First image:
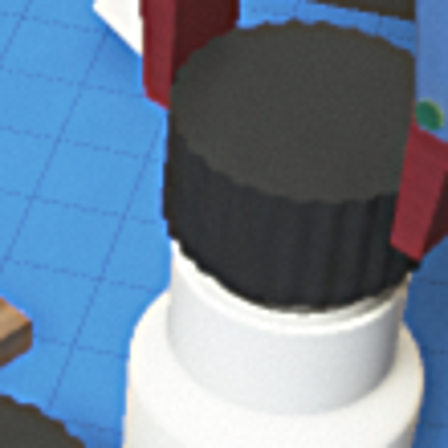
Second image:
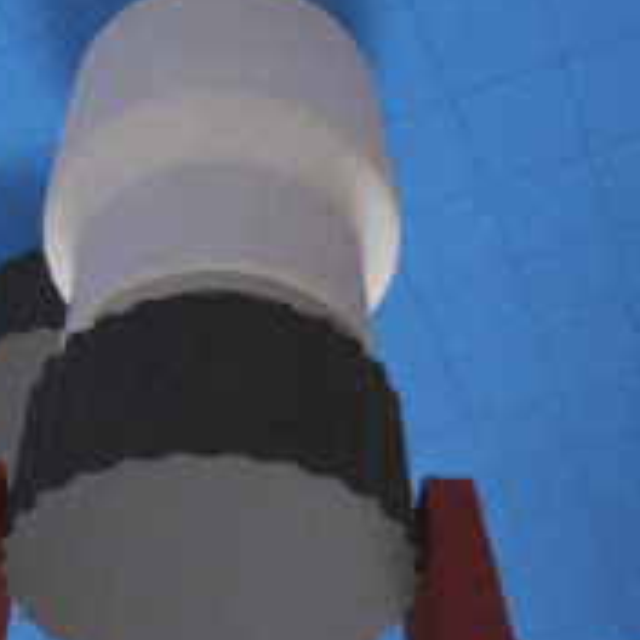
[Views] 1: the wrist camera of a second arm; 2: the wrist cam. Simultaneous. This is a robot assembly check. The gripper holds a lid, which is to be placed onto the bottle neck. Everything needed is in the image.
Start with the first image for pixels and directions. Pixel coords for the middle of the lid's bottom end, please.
(298, 211)
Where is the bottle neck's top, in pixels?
(293, 245)
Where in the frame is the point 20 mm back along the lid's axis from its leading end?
(312, 111)
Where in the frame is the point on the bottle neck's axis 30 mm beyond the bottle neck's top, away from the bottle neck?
(315, 96)
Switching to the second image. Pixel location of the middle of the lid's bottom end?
(214, 434)
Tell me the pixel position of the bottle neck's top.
(216, 388)
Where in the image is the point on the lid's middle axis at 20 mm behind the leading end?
(209, 582)
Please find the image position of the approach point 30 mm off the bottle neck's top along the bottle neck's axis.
(208, 605)
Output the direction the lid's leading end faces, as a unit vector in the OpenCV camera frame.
[0.06, -0.71, 0.70]
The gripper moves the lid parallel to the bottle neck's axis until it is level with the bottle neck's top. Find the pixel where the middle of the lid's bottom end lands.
(216, 388)
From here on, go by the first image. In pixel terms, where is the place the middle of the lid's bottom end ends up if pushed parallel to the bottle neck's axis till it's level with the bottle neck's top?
(293, 245)
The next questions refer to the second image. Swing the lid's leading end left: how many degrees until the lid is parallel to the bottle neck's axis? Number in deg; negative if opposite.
0
